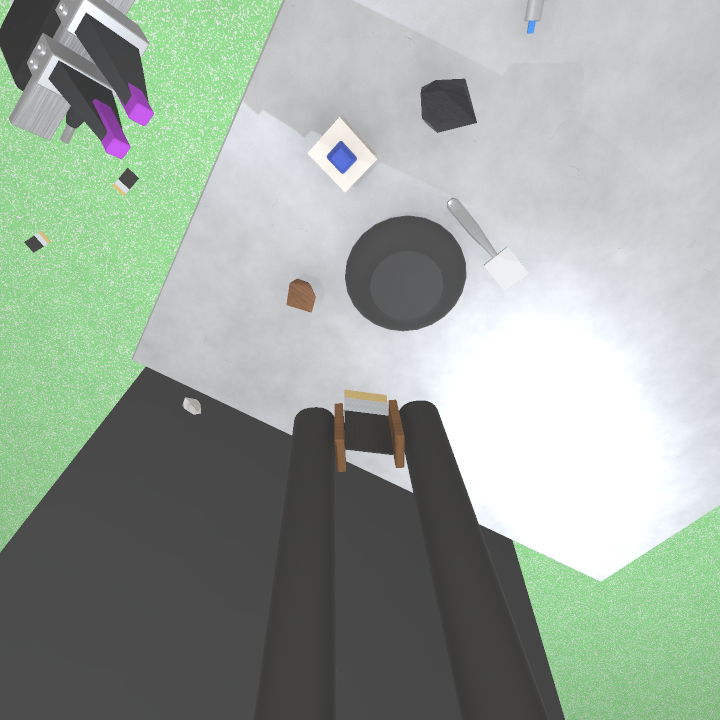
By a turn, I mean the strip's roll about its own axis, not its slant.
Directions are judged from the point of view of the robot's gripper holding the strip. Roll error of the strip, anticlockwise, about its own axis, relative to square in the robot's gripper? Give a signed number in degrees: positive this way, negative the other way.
-12.5
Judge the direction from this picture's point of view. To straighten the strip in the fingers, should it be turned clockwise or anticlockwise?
anticlockwise
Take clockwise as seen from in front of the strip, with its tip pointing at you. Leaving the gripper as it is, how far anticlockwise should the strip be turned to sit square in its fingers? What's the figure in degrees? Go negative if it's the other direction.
-12.5
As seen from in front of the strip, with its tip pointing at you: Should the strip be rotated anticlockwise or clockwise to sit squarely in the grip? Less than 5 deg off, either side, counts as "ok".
clockwise
